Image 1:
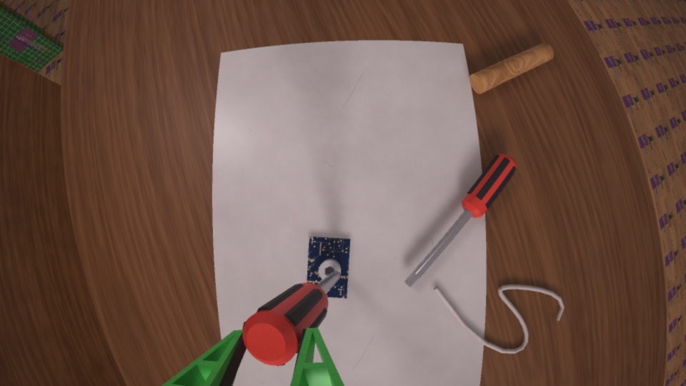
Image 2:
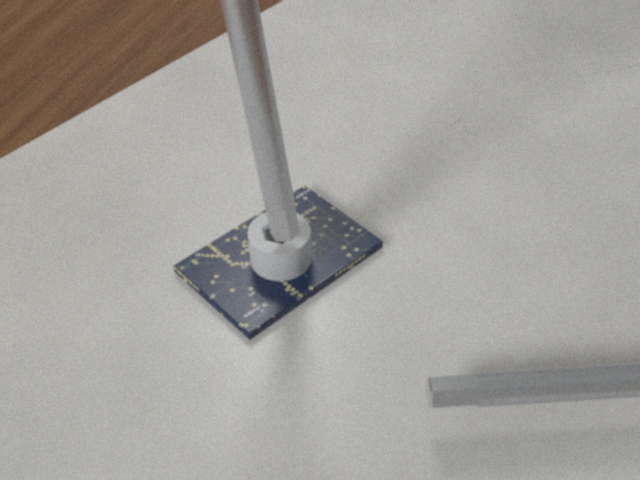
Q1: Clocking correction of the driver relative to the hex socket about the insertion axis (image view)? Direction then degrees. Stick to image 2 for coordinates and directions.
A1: CW 11 deg
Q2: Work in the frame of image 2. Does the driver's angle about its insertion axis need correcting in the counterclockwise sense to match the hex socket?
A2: No.
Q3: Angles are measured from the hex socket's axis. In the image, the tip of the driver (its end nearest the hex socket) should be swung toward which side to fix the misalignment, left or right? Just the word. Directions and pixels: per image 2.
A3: left
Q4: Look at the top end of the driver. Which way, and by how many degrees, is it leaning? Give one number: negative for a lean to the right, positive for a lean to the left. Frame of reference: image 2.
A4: +6°
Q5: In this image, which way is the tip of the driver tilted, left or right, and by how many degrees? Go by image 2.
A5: Right, 6 degrees
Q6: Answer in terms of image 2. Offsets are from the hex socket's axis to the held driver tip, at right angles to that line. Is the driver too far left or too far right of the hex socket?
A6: right
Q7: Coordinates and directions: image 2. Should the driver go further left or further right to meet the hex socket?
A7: left
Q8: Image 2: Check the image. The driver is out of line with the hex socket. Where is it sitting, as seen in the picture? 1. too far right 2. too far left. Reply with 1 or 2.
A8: 1
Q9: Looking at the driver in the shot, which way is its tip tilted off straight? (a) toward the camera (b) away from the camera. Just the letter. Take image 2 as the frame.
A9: a
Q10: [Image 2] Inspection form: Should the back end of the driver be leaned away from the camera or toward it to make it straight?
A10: The back end should be leaned 6° toward the camera.
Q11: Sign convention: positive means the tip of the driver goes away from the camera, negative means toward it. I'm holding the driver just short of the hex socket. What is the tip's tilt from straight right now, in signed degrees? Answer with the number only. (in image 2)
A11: -6
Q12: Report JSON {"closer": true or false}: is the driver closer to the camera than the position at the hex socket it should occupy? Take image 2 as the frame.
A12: {"closer": true}
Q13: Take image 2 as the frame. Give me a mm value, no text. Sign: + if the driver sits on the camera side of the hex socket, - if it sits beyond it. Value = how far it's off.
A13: 4.8
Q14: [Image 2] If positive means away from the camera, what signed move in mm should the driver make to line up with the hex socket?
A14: +4.8 mm
